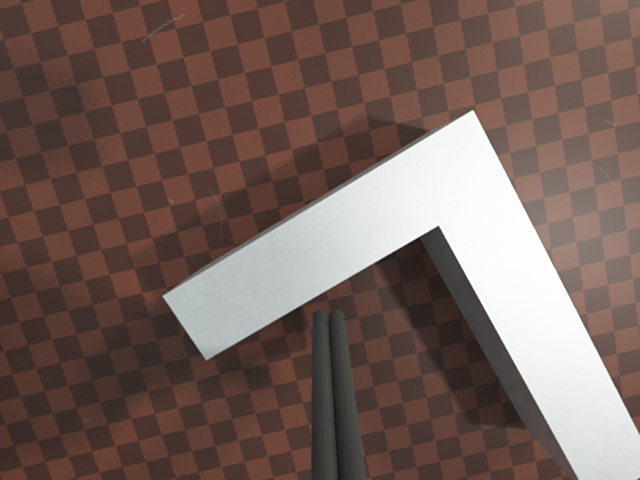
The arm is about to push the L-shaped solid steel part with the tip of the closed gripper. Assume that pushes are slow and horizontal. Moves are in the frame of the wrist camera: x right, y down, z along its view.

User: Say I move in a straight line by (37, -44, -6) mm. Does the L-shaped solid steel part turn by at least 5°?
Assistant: Yes
